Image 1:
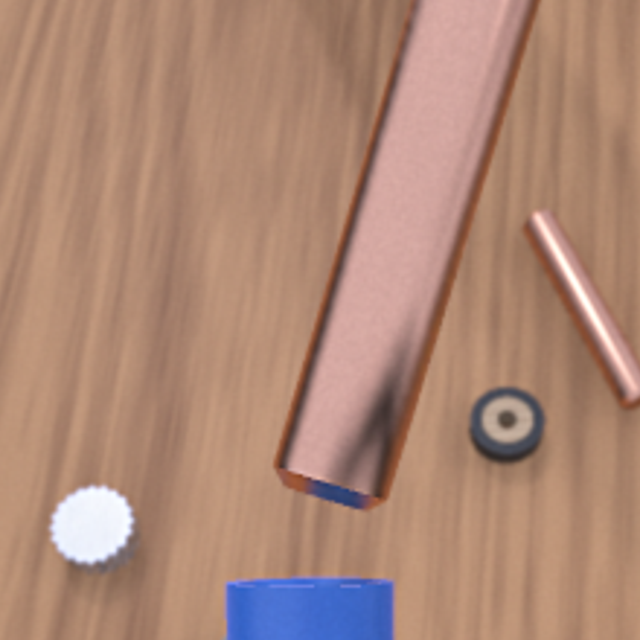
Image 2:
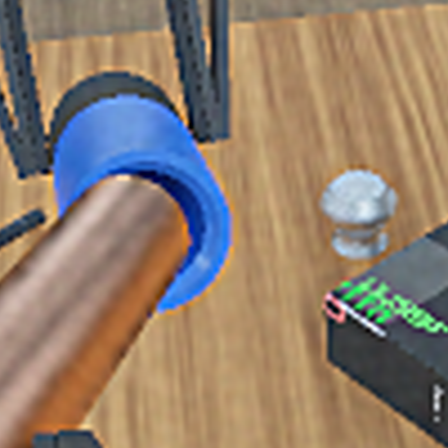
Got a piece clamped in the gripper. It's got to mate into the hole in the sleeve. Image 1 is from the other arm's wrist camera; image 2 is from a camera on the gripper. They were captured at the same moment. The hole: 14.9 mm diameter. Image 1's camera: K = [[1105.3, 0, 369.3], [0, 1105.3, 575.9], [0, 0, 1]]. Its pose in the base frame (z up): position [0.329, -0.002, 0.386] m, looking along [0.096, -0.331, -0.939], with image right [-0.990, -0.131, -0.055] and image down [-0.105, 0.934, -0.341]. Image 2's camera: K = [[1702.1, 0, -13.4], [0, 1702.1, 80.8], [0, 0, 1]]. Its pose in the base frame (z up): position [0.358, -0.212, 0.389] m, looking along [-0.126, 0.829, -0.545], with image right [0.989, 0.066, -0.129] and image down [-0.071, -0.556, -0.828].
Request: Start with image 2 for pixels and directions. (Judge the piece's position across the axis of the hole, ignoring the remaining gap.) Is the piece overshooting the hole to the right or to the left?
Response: left

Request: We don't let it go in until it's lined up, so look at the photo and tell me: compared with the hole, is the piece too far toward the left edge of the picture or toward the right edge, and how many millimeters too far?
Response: Toward the left edge, 2 mm

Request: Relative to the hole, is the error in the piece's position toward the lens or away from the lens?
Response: Toward the lens

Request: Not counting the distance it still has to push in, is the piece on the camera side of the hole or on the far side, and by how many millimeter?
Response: On the camera side, 4 mm.

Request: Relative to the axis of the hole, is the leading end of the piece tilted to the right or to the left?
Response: right

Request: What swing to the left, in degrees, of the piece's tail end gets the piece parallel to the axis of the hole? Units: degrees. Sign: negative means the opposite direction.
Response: -17

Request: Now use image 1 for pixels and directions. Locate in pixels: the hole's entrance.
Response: (310, 582)

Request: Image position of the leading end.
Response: (325, 498)

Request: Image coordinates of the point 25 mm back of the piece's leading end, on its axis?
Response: (385, 298)

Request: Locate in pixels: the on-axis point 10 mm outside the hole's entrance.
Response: (309, 501)

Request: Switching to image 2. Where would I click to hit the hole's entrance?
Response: (146, 231)

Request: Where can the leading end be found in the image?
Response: (131, 231)

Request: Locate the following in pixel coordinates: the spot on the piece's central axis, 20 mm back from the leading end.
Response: (89, 284)

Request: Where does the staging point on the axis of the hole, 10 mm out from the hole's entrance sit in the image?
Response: (154, 254)

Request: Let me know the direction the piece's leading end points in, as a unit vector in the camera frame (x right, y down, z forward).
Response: [0.30, -0.20, 0.93]

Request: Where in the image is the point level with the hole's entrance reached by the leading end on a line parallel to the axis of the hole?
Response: (124, 209)

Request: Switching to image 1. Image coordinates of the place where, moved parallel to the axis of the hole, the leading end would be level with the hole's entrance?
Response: (326, 583)
